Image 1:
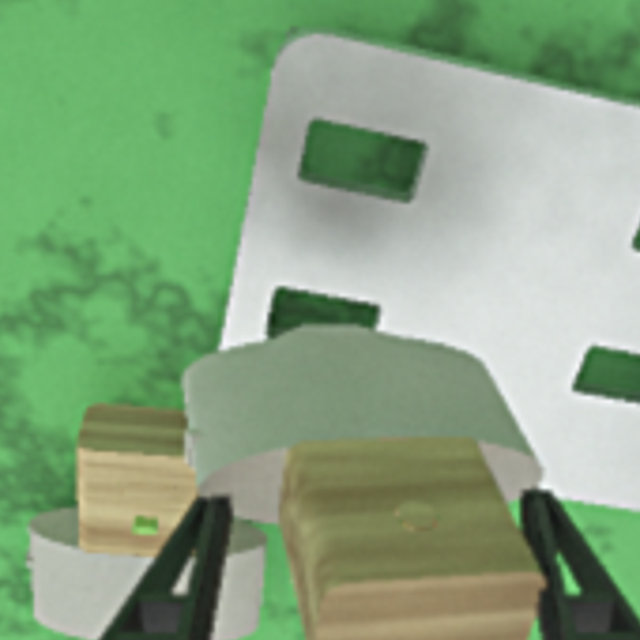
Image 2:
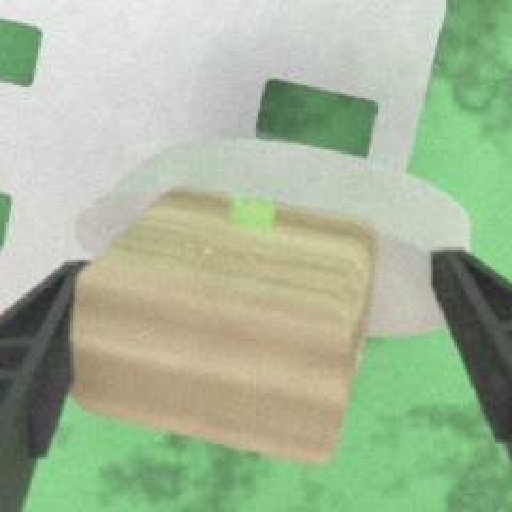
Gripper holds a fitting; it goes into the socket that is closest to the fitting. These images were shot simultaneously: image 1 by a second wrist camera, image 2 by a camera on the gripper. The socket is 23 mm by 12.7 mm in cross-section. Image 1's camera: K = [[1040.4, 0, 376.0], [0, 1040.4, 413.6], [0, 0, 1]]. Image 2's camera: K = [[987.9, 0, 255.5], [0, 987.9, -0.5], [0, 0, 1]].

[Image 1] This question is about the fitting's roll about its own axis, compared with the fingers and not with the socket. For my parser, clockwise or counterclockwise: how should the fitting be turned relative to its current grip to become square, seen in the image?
counterclockwise
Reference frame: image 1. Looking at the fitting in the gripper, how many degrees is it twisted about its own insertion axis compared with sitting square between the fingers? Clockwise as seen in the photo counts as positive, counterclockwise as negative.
8°
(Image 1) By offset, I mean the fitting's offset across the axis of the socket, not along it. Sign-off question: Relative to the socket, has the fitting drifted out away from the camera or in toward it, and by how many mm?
In toward the camera, 6.1 mm
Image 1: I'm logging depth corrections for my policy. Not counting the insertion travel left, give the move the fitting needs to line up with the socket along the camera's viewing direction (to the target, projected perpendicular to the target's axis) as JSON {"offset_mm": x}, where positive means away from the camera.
{"offset_mm": 6.1}
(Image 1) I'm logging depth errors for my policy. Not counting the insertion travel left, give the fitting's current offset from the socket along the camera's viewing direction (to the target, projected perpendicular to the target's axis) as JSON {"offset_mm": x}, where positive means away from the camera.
{"offset_mm": -6.1}
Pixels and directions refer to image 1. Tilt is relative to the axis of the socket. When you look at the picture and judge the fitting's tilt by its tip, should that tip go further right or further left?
The tip should go further right.
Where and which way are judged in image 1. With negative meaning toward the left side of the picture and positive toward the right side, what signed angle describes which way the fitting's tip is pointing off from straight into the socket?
-10°
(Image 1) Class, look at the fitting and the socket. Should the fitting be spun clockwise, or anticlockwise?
clockwise
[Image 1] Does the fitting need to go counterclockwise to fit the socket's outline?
No
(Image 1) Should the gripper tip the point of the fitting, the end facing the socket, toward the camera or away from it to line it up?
Away from it
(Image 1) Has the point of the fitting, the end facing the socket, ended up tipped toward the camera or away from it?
Toward the camera
